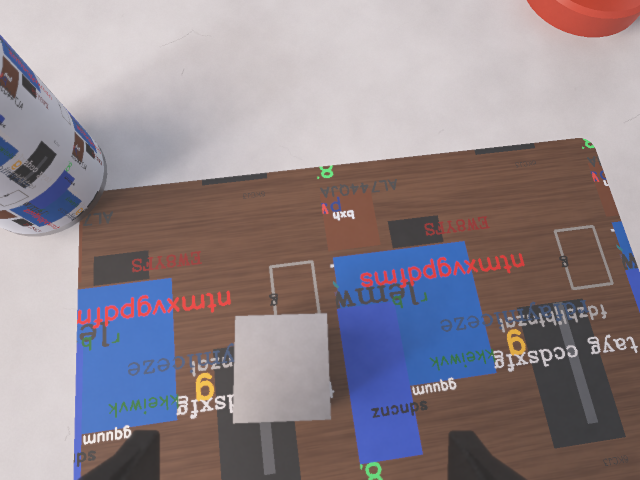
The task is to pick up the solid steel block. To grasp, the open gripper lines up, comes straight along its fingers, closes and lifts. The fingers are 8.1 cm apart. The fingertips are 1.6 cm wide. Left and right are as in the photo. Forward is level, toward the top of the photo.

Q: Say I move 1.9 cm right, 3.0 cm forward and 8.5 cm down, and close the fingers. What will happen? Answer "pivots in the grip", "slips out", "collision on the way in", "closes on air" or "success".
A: collision on the way in

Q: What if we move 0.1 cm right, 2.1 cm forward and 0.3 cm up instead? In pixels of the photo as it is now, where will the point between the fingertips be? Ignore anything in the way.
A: [307, 385]

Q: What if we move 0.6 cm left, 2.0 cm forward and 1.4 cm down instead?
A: [286, 387]

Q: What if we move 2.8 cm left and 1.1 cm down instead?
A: [214, 456]
